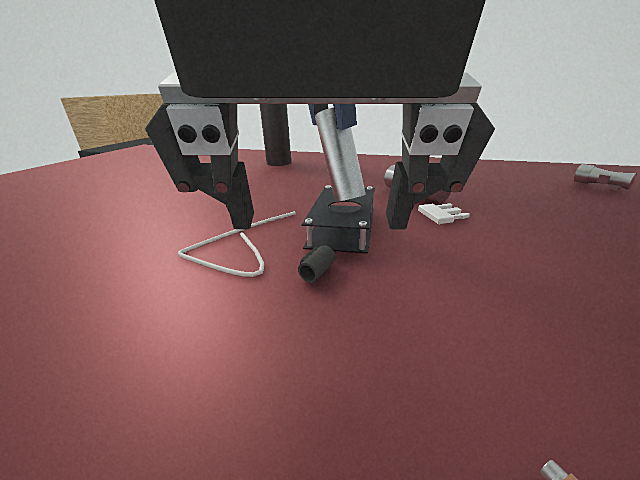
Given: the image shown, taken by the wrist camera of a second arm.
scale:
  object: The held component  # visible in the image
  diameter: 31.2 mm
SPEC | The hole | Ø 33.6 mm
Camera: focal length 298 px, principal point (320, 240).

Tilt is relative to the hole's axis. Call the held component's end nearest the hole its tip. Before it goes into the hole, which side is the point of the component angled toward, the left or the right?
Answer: It's angled toward the right.
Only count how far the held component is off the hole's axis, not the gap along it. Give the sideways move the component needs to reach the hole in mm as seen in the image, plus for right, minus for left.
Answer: -5.4 mm
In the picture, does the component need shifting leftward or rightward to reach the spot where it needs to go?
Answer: It needs shifting leftward.
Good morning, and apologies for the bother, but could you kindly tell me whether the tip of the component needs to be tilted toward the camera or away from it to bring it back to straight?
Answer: Away
